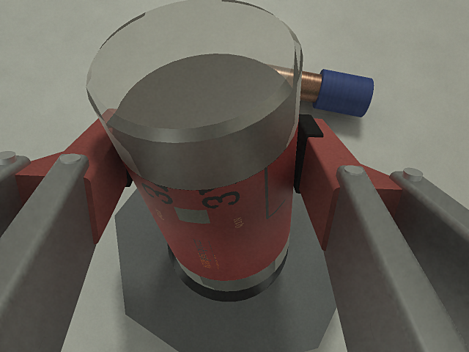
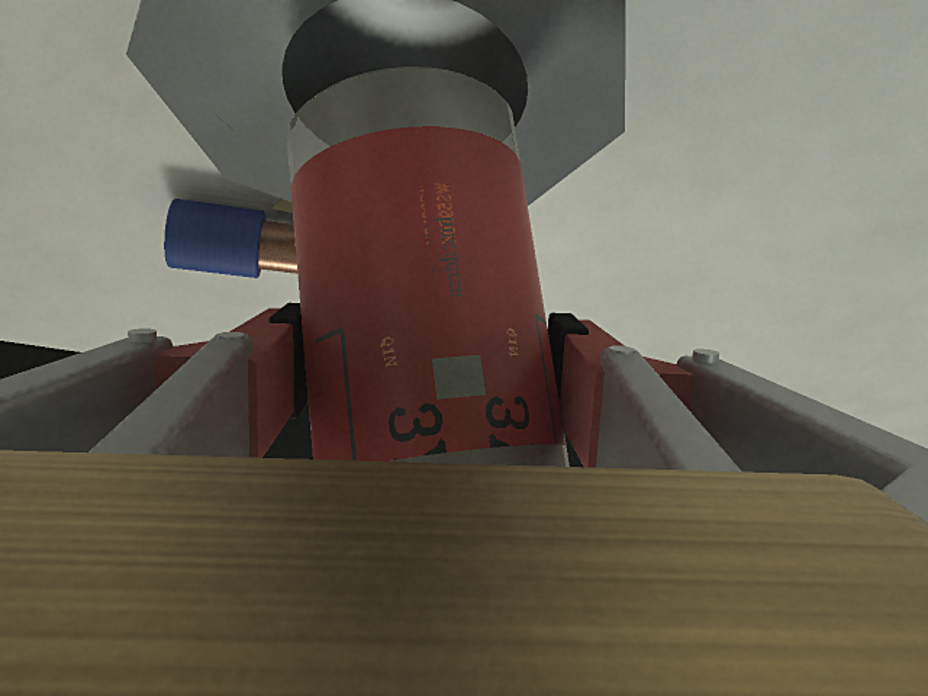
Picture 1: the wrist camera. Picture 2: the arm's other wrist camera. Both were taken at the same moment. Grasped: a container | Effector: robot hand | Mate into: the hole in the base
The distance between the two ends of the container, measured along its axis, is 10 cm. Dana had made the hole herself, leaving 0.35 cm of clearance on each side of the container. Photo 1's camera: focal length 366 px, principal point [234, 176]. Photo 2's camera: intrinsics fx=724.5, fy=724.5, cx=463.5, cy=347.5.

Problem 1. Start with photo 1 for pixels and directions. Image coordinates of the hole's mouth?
[228, 238]
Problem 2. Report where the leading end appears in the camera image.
[231, 235]
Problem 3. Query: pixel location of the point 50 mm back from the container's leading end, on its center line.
[217, 172]
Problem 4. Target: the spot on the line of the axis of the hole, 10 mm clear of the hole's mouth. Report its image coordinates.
[229, 232]
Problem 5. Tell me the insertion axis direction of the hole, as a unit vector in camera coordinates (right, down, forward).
[-0.07, 0.42, 0.91]
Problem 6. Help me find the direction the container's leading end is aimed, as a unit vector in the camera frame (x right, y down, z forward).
[0.09, 0.58, 0.81]
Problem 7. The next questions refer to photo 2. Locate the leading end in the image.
[401, 130]
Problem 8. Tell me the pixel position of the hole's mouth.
[406, 94]
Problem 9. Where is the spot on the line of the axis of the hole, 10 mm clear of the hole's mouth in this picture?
[404, 125]
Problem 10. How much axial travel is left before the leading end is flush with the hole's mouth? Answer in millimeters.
13 mm
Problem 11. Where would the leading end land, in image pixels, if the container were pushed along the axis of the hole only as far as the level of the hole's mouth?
[403, 87]
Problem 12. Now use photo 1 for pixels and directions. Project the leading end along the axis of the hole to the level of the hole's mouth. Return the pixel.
[229, 242]
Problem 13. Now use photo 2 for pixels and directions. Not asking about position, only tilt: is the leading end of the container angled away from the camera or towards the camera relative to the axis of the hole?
towards
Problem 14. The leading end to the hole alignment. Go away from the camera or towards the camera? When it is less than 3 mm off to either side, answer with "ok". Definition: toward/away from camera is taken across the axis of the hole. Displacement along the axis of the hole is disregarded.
ok
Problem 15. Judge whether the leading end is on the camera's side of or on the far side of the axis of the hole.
camera's side
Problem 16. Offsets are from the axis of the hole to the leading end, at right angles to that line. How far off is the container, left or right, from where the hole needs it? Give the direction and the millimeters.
1 mm left
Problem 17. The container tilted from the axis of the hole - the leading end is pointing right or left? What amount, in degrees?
left, 10°
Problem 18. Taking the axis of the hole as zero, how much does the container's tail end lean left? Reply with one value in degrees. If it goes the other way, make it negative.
-10
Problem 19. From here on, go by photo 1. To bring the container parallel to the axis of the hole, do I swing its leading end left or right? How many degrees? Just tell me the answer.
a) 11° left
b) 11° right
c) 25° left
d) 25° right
a
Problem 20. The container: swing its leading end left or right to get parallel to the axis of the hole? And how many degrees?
left, 11°
